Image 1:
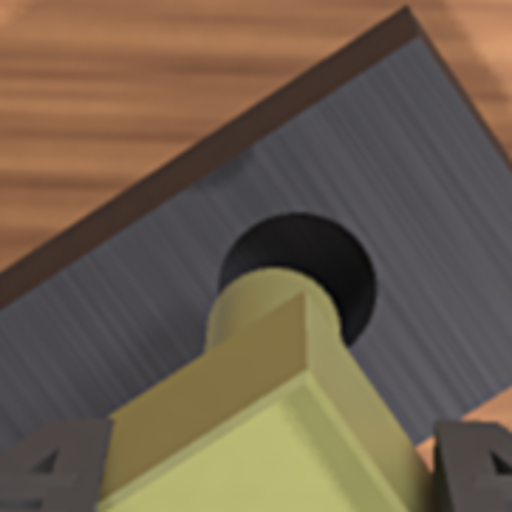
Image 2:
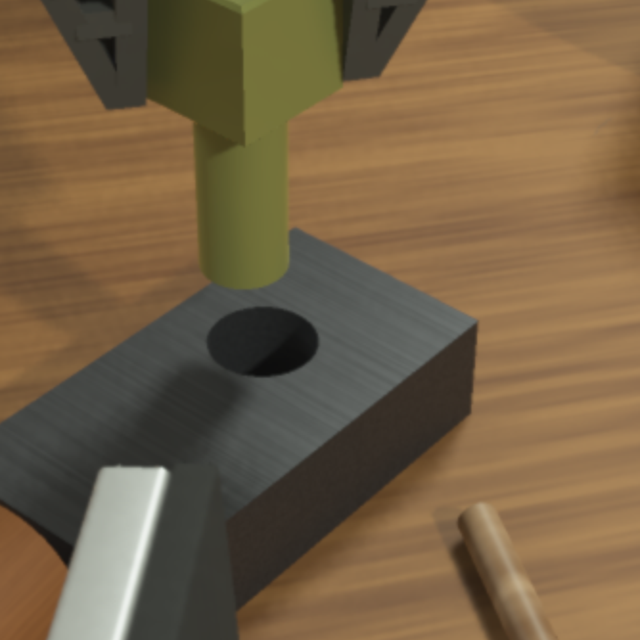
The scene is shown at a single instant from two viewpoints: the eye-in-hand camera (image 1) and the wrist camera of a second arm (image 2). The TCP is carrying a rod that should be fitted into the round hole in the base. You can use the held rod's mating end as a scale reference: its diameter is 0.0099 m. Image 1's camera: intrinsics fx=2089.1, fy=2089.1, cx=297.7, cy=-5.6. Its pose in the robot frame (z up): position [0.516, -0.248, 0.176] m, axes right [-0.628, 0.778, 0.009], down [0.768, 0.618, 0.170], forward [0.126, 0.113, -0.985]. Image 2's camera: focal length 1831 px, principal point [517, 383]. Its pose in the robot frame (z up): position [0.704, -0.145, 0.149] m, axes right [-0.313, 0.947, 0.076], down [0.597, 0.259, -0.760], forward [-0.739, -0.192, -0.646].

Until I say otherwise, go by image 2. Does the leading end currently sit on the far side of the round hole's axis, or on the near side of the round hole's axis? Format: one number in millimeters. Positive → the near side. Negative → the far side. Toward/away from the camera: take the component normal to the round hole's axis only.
0.1

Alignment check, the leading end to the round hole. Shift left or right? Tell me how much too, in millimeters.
right, 1.9 mm

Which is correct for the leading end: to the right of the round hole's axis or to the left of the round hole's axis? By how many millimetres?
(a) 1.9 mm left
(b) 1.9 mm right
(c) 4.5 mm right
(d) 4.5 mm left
a

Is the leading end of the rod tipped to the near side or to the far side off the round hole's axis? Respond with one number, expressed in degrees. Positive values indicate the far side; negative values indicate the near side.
0

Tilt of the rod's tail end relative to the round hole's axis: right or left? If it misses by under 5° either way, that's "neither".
neither
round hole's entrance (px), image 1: [297, 289]
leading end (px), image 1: [273, 332]
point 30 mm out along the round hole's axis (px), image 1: [301, 430]
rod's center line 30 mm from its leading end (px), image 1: [272, 495]
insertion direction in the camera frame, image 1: [-0.01, -0.17, 0.99]
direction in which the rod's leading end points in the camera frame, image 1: [-0.01, -0.17, 0.99]
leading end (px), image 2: [243, 262]
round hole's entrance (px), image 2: [262, 341]
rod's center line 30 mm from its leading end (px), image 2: [237, 20]
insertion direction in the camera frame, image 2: [-0.08, 0.76, 0.65]
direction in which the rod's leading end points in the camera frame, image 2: [-0.08, 0.76, 0.65]
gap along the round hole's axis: 11.4 mm
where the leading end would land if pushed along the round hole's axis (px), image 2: [245, 342]
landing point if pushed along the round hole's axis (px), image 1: [273, 285]

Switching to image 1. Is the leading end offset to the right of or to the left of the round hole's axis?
left
